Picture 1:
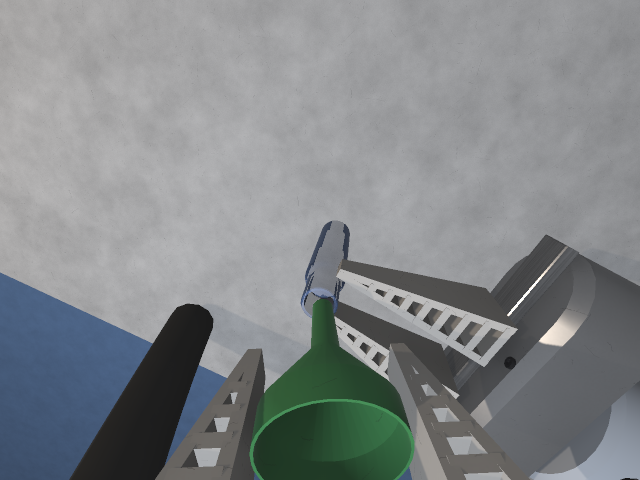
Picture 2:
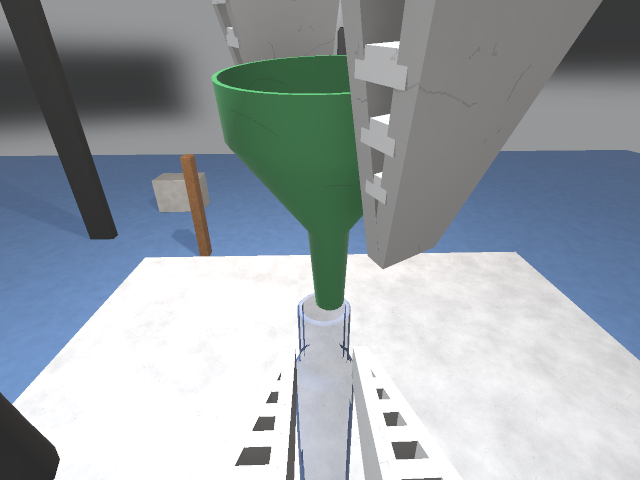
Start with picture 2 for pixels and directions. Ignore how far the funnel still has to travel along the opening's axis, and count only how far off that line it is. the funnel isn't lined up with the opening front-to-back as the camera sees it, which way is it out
forward, toward the camera
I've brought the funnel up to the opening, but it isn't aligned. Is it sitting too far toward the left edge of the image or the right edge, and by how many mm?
The right edge, 2 mm
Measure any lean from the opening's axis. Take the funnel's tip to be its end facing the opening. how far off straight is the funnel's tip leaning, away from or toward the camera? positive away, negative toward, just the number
+10°
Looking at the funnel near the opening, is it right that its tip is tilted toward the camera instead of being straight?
No
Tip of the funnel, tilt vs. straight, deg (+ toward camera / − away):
-10°
